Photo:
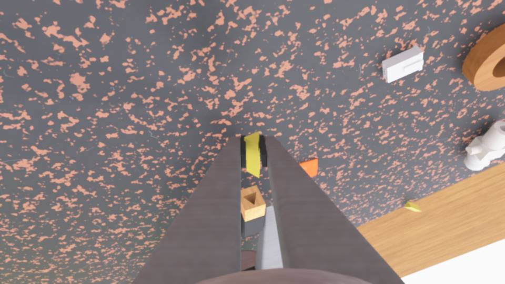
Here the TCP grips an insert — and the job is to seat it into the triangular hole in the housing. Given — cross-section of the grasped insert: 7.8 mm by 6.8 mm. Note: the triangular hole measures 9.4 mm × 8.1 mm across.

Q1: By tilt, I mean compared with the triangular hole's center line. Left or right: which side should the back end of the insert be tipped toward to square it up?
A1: Right
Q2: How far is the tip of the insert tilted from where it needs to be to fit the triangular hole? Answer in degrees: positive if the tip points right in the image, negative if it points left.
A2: +3°
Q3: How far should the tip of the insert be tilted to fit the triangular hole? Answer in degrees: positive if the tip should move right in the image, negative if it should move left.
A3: -3°
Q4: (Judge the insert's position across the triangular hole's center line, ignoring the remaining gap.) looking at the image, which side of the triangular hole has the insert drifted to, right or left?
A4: right
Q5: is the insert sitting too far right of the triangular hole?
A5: yes
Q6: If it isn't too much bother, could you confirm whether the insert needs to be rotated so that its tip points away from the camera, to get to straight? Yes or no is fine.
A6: No
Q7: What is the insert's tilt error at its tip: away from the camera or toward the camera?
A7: The tip is off by 6° away from the camera.
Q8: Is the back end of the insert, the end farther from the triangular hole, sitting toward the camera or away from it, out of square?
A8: Toward the camera
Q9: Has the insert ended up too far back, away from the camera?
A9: No
